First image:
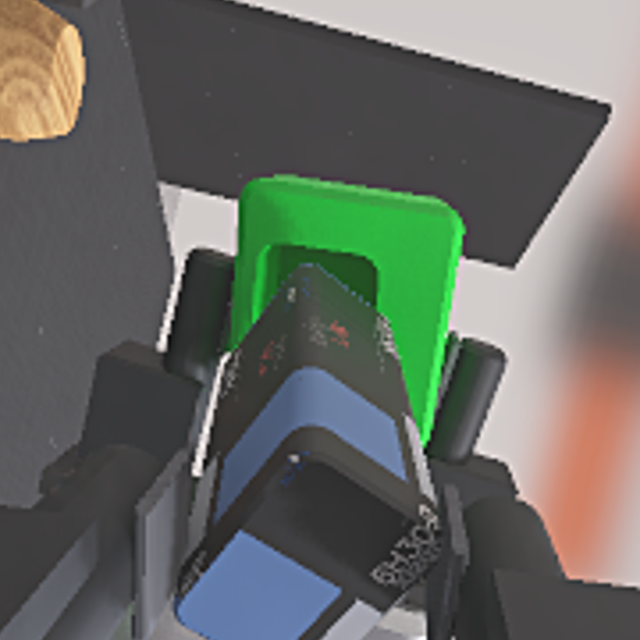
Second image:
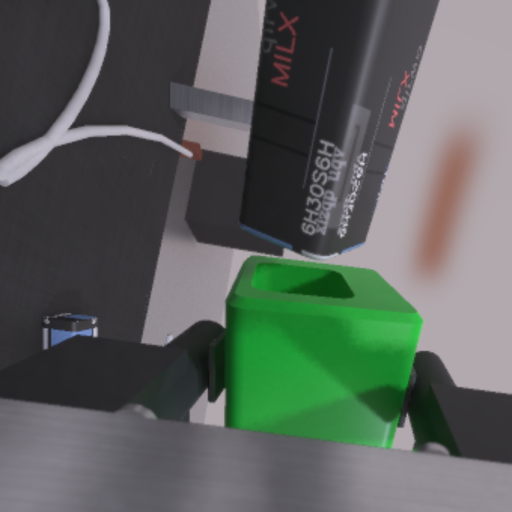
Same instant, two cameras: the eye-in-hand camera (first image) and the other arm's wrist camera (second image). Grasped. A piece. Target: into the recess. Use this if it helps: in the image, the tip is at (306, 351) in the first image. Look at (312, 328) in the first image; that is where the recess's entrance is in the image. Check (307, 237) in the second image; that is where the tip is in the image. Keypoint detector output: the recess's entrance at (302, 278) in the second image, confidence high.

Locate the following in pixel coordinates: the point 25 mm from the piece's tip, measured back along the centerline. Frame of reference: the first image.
(307, 410)
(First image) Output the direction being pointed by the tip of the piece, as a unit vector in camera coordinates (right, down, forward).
[-0.09, -0.54, 0.84]
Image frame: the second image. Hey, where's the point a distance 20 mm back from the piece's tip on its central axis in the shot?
(329, 134)
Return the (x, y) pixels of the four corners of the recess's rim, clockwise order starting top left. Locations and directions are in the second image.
(257, 261), (339, 270), (358, 300), (249, 289)
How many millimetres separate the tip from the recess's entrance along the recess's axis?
9.8 mm
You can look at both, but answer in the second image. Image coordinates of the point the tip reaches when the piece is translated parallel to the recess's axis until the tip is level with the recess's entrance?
(302, 280)
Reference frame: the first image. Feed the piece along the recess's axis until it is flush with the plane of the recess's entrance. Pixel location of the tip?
(311, 340)
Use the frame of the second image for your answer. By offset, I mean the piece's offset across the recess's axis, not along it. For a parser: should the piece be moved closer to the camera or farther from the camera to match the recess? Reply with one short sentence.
It should be moved farther from the camera.
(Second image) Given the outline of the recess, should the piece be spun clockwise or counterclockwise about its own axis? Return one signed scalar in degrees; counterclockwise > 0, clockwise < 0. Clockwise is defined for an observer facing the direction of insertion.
31
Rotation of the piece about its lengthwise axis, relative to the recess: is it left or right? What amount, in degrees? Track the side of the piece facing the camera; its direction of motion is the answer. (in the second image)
31 degrees left
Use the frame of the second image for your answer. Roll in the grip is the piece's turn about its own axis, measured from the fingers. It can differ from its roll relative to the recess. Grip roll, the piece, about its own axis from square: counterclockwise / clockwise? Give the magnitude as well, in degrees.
31 degrees clockwise
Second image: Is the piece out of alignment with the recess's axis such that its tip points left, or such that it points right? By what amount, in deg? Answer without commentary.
7 degrees left
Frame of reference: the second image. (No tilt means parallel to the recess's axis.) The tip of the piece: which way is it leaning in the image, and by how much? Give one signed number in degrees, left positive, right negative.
7°
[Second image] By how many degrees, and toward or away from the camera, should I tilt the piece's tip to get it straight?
8 degrees, toward the camera.
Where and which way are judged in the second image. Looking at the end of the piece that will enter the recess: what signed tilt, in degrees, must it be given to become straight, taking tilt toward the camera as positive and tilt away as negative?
8°
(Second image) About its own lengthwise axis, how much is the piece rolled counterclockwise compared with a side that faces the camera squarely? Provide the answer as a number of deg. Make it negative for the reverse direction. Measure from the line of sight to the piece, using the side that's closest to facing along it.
-25
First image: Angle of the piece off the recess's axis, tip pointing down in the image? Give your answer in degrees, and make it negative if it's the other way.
-9
